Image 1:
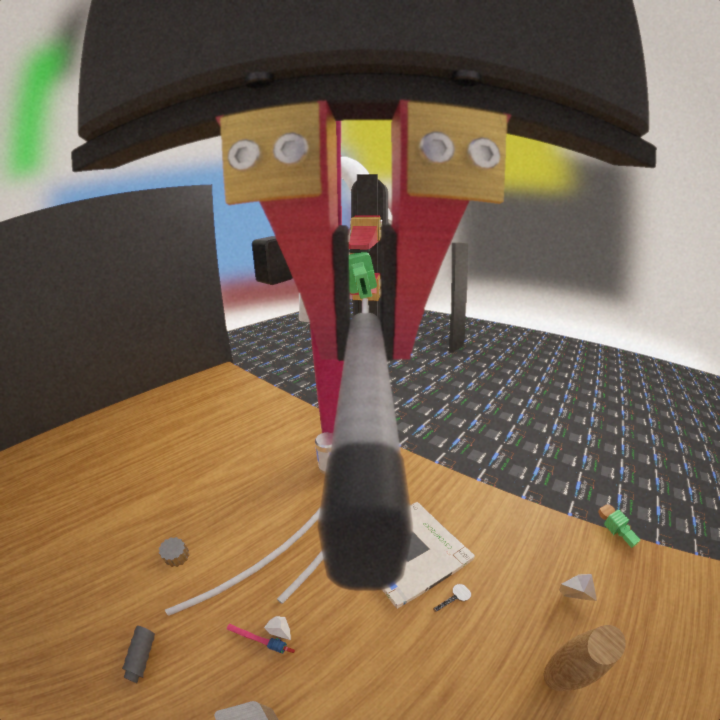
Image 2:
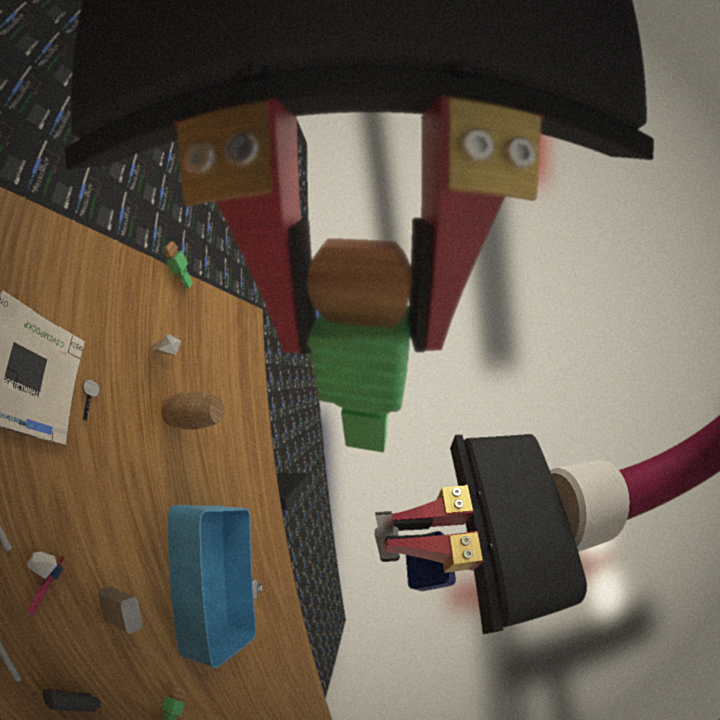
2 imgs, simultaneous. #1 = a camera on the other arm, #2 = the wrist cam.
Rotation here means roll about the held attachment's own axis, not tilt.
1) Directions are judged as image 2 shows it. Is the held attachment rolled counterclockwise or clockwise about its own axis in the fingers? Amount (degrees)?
clockwise, 12.6°
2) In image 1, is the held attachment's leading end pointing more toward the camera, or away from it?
toward
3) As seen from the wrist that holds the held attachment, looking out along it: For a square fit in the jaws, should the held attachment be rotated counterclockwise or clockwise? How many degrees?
counterclockwise, 12.6°
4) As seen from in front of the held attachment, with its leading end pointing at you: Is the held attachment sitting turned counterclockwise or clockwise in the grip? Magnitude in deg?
counterclockwise, 12.6°
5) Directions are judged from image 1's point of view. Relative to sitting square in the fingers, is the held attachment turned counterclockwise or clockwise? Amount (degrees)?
counterclockwise, 12.6°
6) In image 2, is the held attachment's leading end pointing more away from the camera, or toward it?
away
